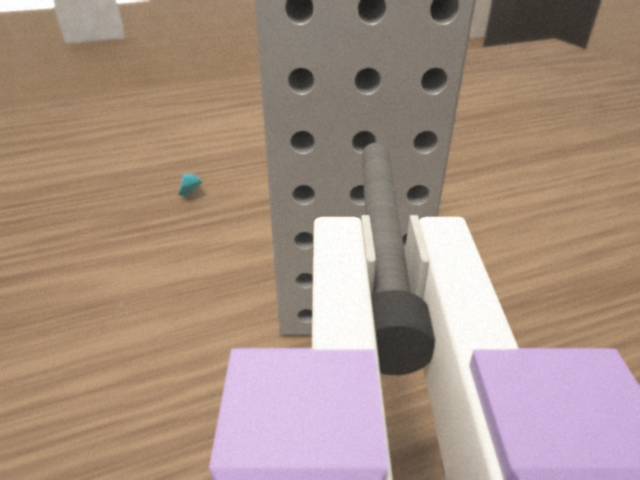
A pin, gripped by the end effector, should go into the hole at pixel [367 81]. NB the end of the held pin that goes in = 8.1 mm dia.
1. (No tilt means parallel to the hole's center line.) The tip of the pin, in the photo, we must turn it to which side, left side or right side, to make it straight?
left
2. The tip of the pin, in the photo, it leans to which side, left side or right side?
right
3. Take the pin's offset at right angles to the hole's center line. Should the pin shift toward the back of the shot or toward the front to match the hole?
Toward the front
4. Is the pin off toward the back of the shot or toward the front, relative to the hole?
Toward the back
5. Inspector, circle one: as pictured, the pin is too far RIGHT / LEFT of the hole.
Left
